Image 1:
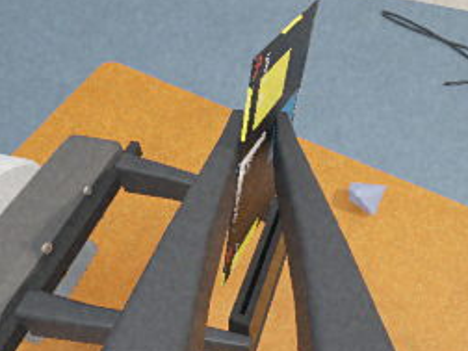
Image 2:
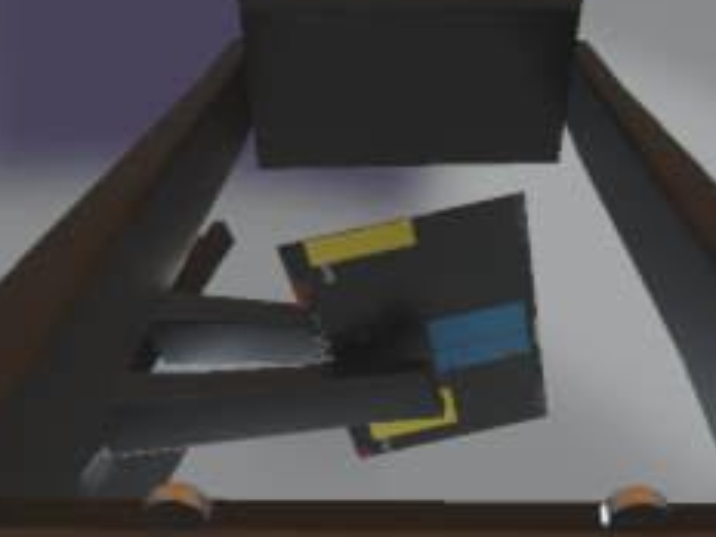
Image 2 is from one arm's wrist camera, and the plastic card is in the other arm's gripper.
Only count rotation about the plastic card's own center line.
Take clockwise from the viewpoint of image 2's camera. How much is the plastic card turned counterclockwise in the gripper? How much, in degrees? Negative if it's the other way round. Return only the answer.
21

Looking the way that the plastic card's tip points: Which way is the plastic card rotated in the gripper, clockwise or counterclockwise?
Clockwise

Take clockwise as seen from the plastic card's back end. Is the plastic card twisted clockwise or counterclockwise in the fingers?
Clockwise

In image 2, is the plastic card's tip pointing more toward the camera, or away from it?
Toward
